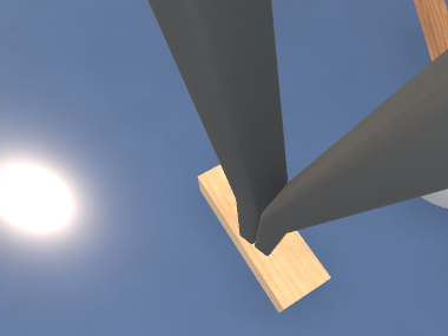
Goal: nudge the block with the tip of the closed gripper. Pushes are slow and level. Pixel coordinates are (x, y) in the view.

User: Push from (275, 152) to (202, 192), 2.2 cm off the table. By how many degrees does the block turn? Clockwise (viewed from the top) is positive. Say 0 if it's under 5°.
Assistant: -36
